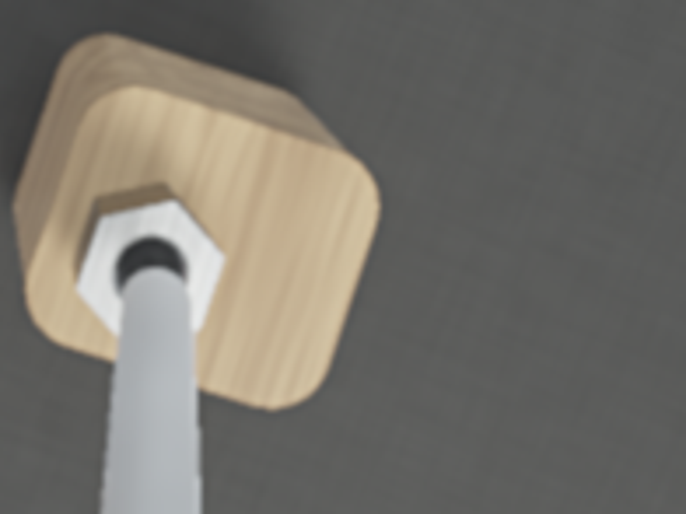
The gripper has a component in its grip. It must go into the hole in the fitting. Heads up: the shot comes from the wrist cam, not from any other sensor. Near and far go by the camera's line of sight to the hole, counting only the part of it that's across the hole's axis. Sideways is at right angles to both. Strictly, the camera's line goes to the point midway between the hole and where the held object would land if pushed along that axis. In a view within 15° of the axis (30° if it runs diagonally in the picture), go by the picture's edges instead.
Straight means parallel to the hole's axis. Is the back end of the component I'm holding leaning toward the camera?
Yes.

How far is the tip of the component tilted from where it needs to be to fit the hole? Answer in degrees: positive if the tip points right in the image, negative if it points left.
+10°

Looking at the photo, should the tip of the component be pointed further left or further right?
It should be pointed further left.

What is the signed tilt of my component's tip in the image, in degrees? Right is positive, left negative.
10°

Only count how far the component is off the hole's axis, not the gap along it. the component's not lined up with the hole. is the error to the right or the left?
to the left

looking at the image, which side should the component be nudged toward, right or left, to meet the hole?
right

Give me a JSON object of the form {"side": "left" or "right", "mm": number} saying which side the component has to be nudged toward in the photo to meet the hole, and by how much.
{"side": "right", "mm": 0.8}
